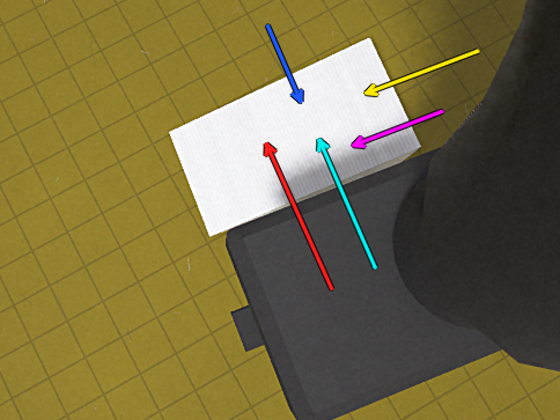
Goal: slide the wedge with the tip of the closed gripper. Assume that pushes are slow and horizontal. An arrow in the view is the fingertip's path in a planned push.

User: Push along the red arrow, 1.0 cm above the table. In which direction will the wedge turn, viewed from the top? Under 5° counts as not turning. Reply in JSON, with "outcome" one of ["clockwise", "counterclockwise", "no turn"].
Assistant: {"outcome": "clockwise"}
